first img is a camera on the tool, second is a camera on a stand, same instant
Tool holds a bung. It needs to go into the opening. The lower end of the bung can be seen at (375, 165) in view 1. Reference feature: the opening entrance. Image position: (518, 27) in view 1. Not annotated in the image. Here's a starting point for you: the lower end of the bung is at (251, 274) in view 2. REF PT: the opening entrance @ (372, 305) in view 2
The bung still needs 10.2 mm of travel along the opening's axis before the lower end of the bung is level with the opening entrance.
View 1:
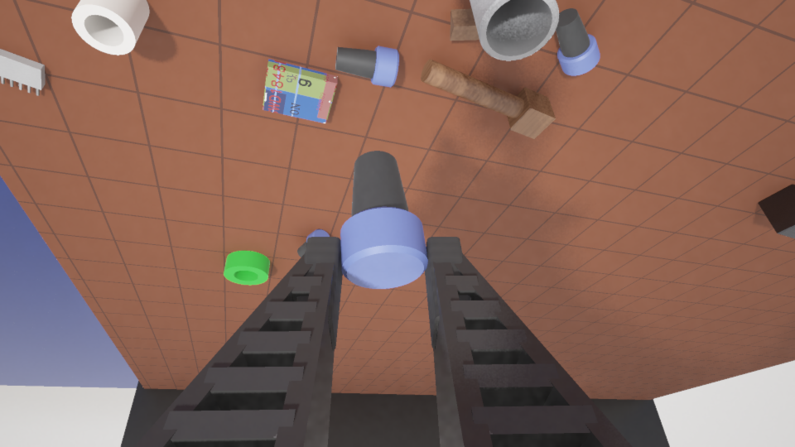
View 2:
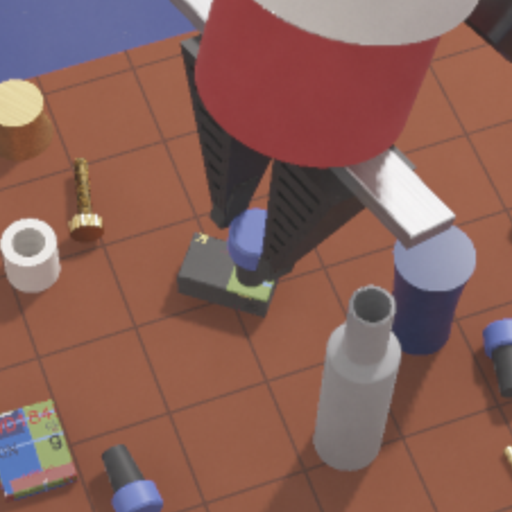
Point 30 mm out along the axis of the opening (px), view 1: (556, 137)
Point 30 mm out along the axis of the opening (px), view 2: (380, 259)
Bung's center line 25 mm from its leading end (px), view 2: (256, 237)
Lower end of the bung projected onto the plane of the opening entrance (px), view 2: (250, 289)
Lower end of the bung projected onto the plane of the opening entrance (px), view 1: (375, 135)

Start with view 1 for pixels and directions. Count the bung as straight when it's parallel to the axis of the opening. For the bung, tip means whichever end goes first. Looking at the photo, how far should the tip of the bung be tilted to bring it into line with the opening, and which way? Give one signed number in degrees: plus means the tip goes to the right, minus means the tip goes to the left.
3°

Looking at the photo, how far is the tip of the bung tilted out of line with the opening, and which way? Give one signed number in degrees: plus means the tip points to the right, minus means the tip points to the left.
-3°

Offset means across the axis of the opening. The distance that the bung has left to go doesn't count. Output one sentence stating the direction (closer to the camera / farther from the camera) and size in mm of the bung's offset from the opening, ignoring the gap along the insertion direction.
The bung is 21.8 mm farther from the camera.

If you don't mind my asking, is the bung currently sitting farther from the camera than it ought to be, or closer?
farther

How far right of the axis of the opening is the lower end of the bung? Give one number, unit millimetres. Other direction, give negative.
-34.8

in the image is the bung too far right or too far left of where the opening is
too far left

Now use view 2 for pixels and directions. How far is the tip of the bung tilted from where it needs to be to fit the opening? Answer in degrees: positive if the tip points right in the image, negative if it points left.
-3°

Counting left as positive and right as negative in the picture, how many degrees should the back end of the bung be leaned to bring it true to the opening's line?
3°

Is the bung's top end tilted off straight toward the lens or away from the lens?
Toward the lens, 2 degrees.

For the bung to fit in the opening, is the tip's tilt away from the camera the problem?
Yes
